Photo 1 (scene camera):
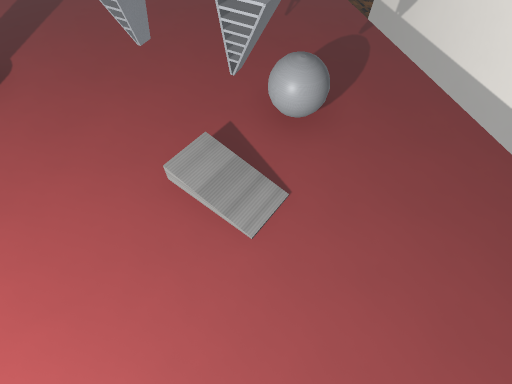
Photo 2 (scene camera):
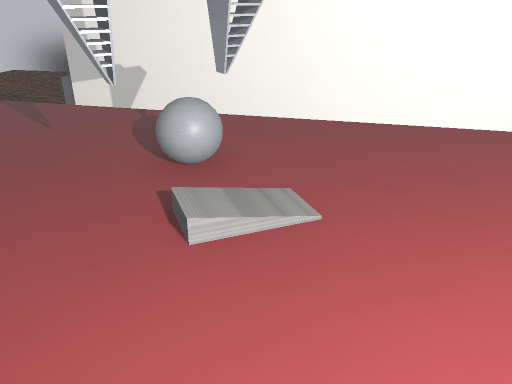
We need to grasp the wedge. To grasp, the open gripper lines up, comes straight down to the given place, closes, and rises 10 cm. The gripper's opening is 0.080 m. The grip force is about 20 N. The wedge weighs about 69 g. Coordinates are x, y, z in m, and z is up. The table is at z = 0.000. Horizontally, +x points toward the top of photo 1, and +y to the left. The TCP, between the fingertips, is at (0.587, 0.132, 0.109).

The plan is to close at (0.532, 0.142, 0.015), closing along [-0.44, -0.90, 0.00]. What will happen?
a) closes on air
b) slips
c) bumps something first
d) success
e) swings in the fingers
b
